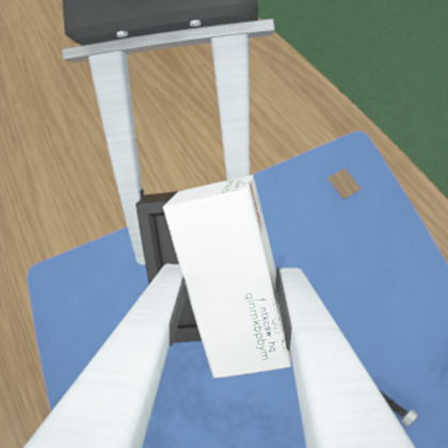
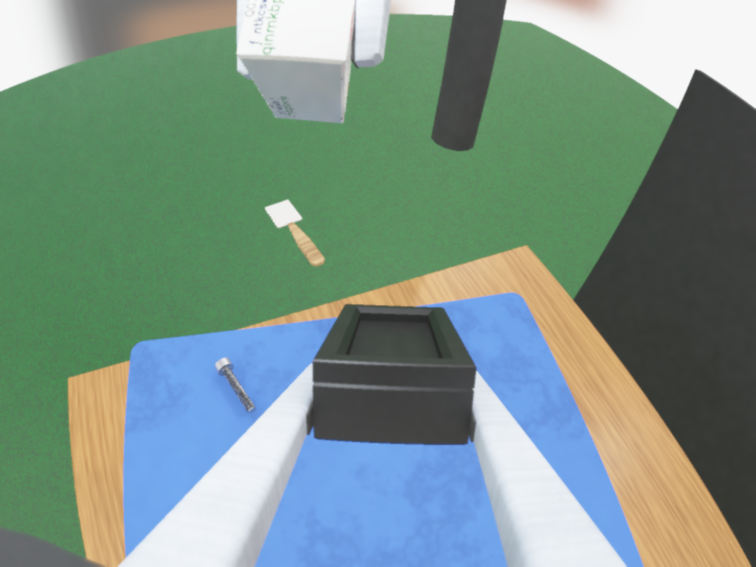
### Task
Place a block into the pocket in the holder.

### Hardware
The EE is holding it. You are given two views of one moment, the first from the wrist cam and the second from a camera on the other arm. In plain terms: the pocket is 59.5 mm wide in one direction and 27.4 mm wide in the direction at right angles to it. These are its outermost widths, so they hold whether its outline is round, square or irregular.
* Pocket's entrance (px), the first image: [189, 274]
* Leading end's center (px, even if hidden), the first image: [237, 266]
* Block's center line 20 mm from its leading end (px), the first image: [230, 291]
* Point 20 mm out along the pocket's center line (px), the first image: [184, 290]
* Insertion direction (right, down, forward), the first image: [0.08, -0.14, 0.99]
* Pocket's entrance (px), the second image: [394, 327]
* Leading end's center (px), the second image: [301, 96]
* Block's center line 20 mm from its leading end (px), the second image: [311, 33]
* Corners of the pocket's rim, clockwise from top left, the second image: [360, 307], [428, 310], [445, 356], [344, 352]
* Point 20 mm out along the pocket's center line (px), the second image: [396, 268]
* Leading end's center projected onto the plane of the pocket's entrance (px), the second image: [295, 345]
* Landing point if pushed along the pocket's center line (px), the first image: [241, 215]

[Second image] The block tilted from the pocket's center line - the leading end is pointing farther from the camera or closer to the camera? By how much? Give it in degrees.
Closer, 1°

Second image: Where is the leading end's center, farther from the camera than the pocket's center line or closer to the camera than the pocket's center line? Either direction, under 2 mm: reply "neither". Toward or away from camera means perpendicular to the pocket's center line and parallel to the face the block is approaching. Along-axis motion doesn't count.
Closer

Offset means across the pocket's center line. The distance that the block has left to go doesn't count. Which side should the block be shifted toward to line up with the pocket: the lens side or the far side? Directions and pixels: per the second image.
the far side

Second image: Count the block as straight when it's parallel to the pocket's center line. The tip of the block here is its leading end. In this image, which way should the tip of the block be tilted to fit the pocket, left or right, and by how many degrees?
Right, 4 degrees

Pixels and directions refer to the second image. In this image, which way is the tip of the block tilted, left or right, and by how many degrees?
Left, 4 degrees

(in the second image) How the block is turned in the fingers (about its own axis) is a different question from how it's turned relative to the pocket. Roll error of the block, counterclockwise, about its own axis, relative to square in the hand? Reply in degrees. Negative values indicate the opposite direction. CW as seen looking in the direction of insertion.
16

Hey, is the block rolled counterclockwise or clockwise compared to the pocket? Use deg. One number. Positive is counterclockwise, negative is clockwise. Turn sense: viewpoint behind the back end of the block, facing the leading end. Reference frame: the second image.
7

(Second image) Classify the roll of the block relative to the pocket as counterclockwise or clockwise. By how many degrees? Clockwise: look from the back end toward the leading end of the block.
Counterclockwise, 7°

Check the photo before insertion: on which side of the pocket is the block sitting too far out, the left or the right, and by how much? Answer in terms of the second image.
The left, 30.3 mm

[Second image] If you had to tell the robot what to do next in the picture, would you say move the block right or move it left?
I'd say move it right.

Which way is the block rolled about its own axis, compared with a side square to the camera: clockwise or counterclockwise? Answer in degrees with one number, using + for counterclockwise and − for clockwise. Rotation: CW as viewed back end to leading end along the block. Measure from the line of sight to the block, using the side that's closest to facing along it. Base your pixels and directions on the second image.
-8
